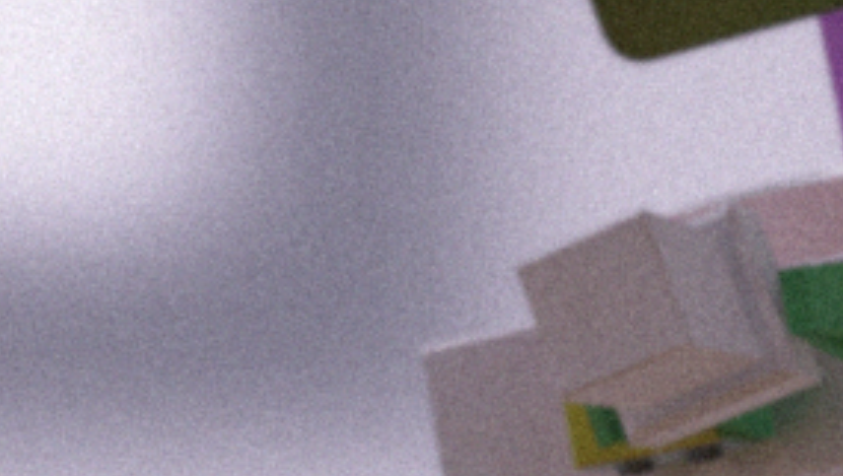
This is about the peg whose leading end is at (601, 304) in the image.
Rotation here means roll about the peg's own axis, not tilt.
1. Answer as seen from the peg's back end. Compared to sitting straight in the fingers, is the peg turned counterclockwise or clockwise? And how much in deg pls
10° clockwise

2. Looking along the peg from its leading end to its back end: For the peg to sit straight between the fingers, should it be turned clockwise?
Yes

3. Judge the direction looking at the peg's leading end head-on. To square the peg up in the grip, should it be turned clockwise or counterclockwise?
Clockwise

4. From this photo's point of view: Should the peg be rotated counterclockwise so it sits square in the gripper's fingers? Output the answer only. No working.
No
